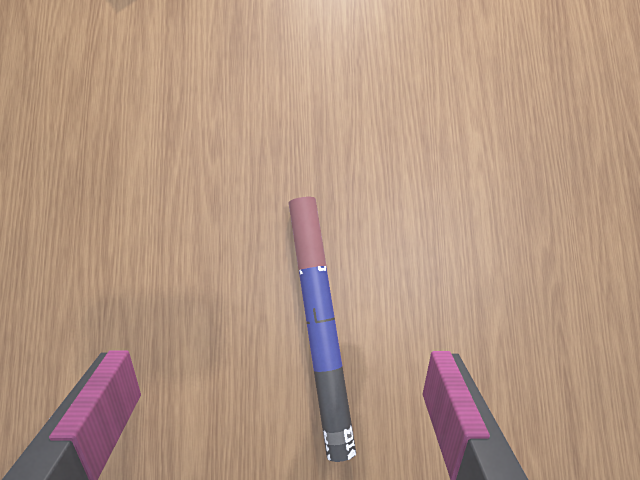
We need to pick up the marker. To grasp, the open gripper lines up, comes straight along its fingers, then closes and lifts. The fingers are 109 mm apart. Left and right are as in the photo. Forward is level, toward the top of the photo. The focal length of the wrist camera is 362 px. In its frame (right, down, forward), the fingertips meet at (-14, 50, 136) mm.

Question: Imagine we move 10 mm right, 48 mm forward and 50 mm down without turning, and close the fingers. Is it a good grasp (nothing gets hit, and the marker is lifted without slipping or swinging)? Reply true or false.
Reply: false
